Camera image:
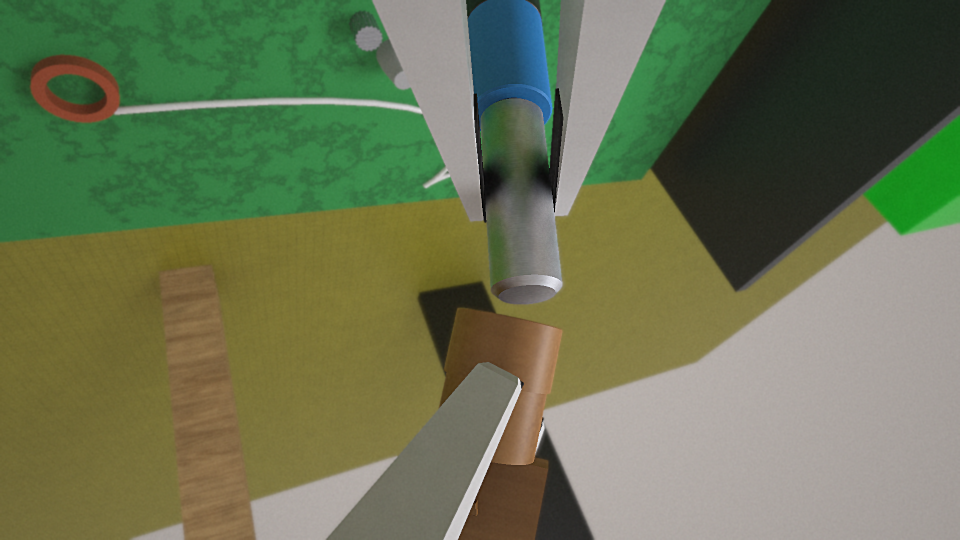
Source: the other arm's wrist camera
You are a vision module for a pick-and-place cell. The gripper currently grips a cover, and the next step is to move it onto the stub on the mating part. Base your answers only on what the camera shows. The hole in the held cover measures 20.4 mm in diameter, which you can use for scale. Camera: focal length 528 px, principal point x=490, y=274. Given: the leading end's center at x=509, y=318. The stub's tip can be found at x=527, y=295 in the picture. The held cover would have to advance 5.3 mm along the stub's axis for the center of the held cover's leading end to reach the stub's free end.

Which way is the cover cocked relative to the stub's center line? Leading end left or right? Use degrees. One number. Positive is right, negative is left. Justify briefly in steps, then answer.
Leading end at x=509, y=318
50 mm back along its center line: x=470, y=507
If it were straight, that would be at x=524, y=522
The difference has a component of 56.3 px left
At about 4.04 px/mm, that's 56.3 / 4.04 = 13.9 mm
Its rear end leans asin(13.9 / 50) = 16° that way, so its leading end points right
Final answer: +16
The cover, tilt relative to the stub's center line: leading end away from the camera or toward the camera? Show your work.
If it were straight, the cover would be seen about 73° from end-on
It's seen about 87° from end-on
Its rear end leans 87 - 73 = 14° away from the camera, so its leading end points toward the camera
Final answer: toward
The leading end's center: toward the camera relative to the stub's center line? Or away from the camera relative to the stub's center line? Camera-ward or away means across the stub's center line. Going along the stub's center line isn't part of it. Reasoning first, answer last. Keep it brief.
Leading end at x=509, y=318, stub at x=527, y=295
Gap along the axis ≈ 5.3 mm
Pushed straight on, it lands at x=508, y=300
Its miss has a component of 3.5 px away from the camera
Scale that way ≈ 1.21 px/mm
Offset = 3.5 / 1.21 = 2.9 mm
Final answer: away
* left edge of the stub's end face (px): x=498, y=297
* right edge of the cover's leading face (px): x=562, y=329
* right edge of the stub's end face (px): x=555, y=293
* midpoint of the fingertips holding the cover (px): x=518, y=393
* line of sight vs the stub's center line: 71°
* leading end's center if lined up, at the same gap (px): x=528, y=314
